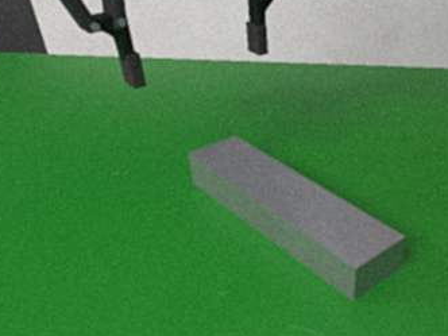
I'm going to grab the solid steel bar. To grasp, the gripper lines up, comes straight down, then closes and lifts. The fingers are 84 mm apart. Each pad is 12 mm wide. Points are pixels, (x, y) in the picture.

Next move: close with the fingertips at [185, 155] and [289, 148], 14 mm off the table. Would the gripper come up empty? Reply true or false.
true
